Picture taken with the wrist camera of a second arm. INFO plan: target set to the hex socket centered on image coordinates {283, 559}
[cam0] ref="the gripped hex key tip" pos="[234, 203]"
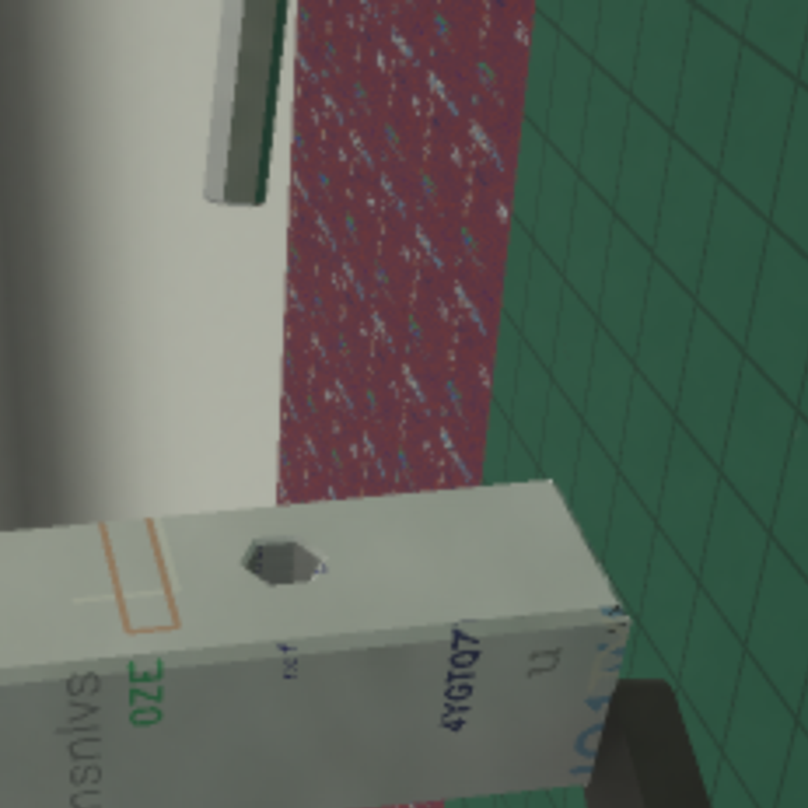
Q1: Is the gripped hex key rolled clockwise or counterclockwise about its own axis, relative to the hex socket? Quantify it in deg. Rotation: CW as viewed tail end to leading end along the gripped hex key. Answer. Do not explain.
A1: clockwise, 4°

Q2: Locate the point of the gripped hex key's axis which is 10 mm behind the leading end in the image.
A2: [250, 53]

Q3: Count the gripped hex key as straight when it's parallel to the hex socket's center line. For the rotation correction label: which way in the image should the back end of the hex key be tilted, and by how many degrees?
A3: Left, 3°

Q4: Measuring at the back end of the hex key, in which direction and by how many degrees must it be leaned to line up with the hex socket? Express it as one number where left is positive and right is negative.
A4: +3°

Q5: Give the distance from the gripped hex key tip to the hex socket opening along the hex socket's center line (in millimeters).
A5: 15.9 mm

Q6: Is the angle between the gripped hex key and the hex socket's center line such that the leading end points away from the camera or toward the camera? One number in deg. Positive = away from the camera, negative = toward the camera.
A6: -21

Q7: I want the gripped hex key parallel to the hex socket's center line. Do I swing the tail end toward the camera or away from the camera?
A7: toward

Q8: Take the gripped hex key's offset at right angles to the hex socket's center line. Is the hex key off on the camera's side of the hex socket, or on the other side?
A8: the other side

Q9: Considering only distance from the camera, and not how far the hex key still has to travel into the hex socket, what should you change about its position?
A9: Move it closer to the camera

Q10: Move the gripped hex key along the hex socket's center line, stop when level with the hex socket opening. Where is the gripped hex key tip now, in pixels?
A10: [226, 395]

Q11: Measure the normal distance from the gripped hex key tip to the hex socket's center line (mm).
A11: 21.1 mm

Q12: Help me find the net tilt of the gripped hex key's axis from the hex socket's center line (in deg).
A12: 22°
